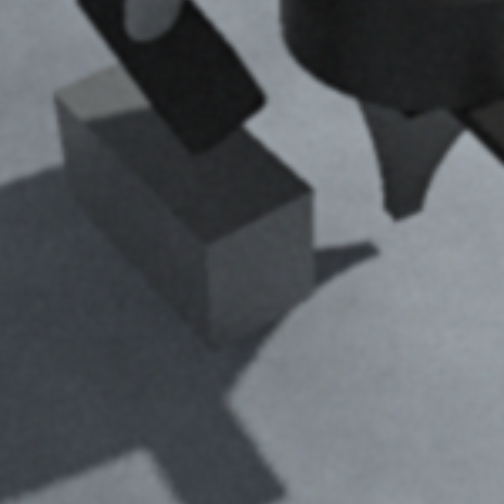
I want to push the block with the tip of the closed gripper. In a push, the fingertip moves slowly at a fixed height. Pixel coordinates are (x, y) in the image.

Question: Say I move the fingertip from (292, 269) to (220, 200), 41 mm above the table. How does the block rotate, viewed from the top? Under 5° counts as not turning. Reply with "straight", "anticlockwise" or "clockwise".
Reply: straight
